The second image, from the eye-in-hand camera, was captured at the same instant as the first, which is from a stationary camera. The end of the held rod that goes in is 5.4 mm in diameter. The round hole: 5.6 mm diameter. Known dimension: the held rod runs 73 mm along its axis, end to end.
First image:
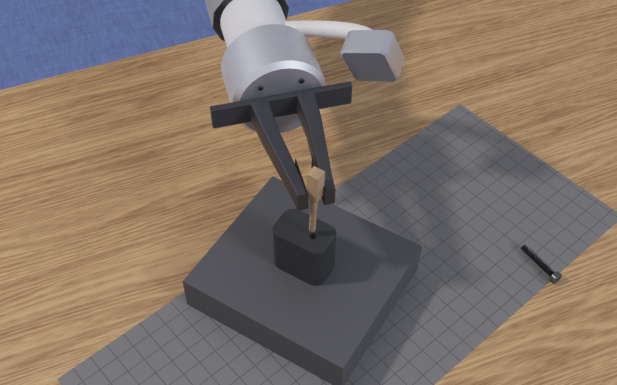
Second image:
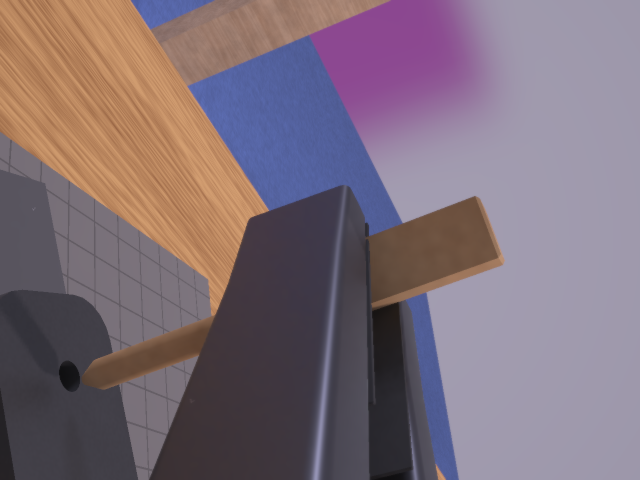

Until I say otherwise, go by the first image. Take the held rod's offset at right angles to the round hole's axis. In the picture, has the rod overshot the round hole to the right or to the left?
It has overshot to the left.
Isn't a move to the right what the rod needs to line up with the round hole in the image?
Yes
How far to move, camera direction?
2.0 mm toward the camera.
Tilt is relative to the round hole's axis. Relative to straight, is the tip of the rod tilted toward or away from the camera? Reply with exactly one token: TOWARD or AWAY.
AWAY
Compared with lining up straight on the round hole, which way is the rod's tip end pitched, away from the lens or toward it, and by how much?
Away from the lens, 2°
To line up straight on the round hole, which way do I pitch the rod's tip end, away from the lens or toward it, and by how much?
Toward the lens, 2°
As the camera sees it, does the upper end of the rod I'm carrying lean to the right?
Yes
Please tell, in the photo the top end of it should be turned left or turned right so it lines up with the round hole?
left
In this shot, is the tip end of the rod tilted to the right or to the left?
It's tilted to the left.
